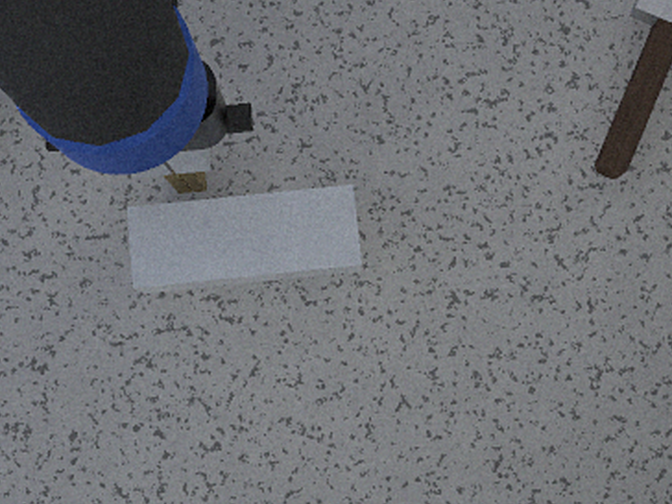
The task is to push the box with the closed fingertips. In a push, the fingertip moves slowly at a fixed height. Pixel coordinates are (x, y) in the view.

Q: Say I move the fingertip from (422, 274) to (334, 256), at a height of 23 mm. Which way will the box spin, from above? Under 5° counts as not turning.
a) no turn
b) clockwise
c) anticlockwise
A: a
